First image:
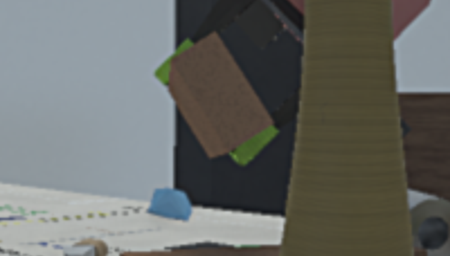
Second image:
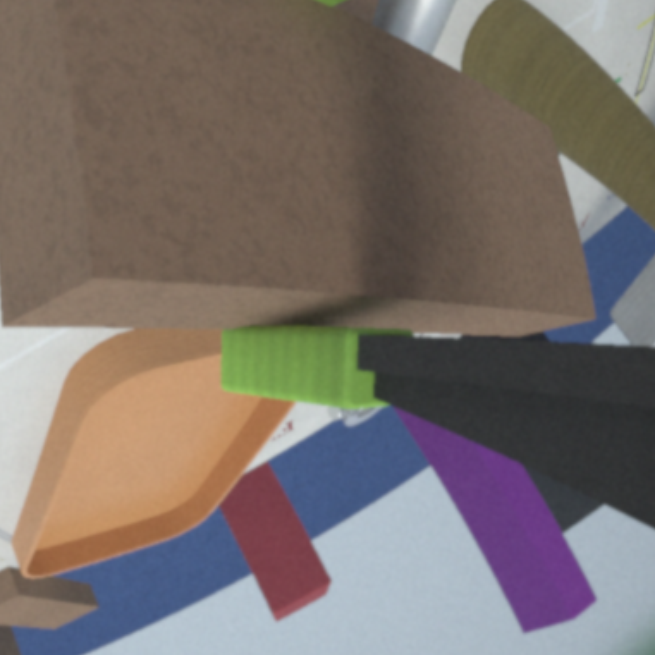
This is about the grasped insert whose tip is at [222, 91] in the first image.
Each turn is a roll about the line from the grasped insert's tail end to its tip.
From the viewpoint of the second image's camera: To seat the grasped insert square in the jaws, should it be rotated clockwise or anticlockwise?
clockwise
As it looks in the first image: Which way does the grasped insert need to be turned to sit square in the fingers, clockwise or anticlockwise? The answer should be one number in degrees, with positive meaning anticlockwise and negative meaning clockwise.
+12
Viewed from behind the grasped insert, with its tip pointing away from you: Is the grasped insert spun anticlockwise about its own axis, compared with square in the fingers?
yes
